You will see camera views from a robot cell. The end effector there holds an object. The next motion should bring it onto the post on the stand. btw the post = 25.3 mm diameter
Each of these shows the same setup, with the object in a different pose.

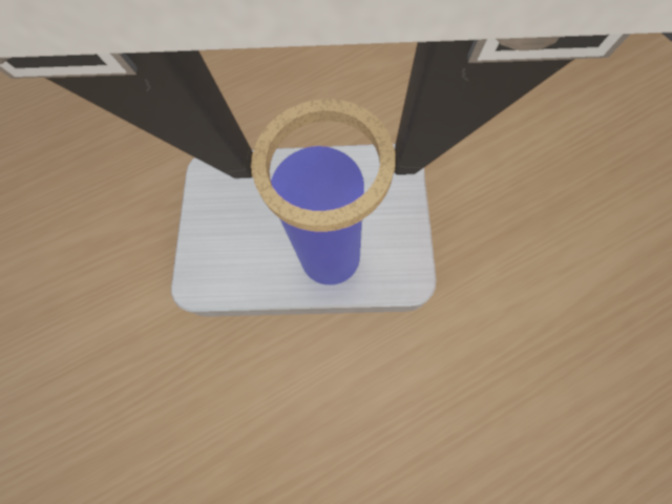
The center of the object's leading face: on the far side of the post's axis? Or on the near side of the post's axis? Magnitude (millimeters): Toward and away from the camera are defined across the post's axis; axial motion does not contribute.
near side, 0.5 mm

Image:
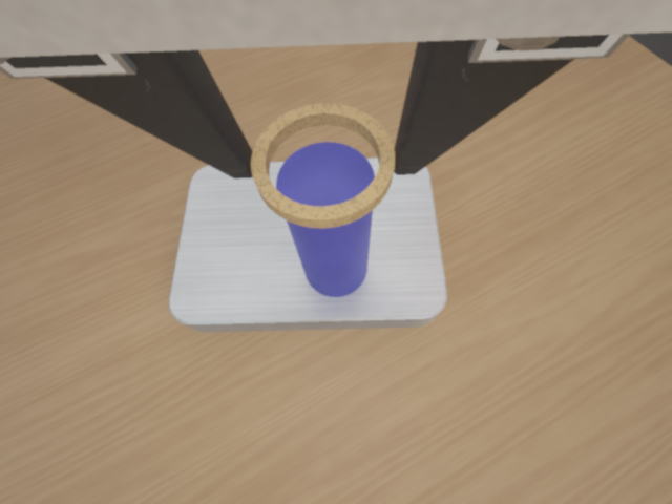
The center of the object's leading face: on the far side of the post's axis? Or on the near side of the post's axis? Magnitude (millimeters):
0.0 mm

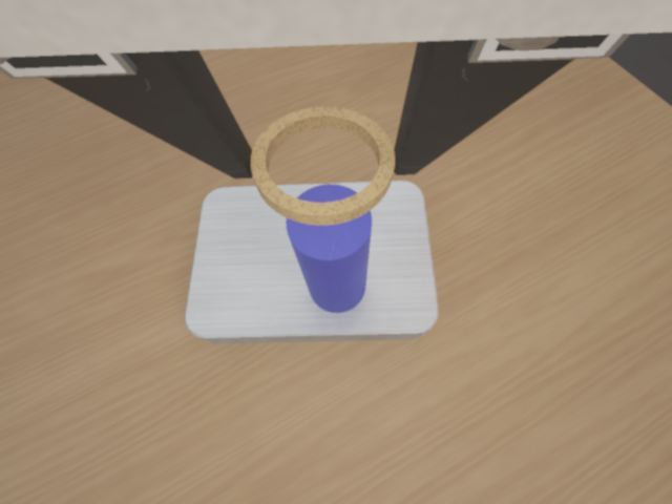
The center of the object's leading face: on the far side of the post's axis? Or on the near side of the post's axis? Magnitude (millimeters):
far side, 2.5 mm

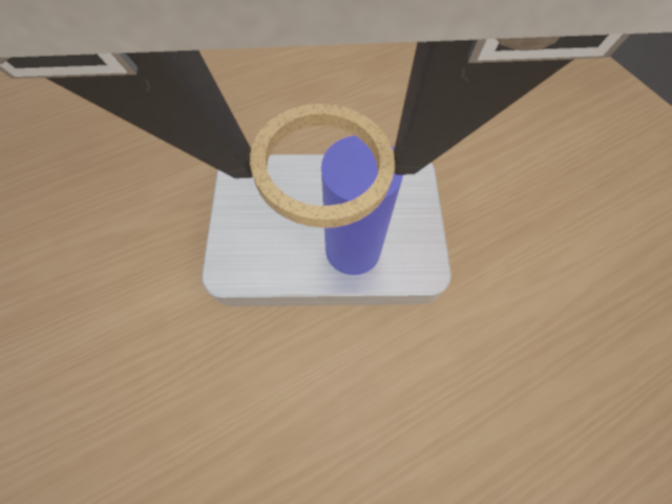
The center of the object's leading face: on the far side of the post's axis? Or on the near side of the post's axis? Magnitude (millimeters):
near side, 15.0 mm

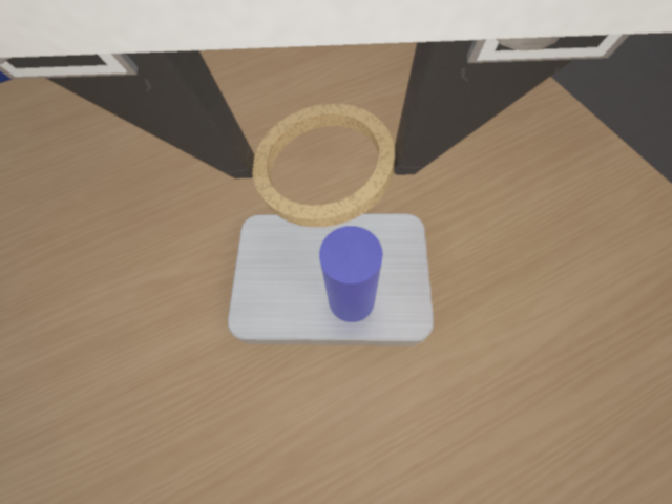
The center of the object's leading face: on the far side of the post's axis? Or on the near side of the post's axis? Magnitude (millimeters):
near side, 4.7 mm
